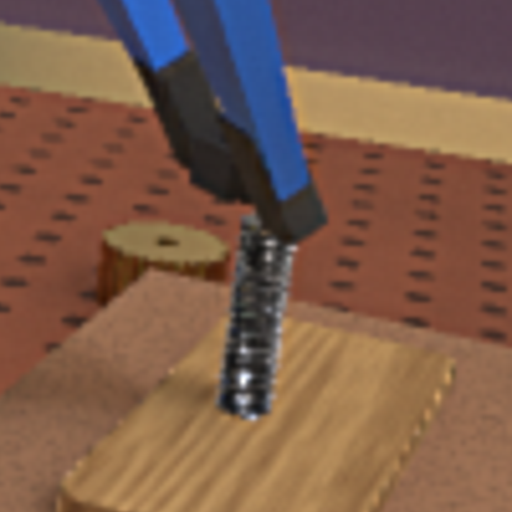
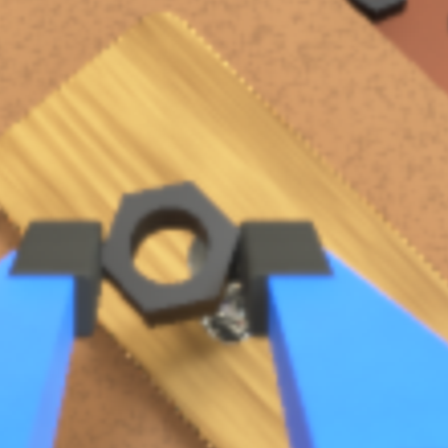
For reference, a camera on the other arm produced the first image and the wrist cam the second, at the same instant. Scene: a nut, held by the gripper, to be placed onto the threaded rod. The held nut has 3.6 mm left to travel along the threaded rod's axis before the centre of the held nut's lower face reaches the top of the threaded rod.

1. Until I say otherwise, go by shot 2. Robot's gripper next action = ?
Swing the nut's top 2 deg to the left, pivoting on its bottom. Move the nut 6.9 mm to the right and 1.0 mm away from the viewer. Then slide it straight on.
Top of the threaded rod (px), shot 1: [269, 221]
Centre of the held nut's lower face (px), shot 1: [240, 189]
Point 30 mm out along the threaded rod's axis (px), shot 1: [294, 48]
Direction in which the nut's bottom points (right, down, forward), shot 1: [-0.17, 0.93, 0.31]
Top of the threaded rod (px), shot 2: [222, 255]
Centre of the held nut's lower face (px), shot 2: [172, 265]
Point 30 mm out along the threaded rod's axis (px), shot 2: [211, 181]
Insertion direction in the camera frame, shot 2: [0.08, 0.43, 0.90]
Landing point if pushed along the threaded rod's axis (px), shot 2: [174, 272]
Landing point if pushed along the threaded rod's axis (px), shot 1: [237, 210]
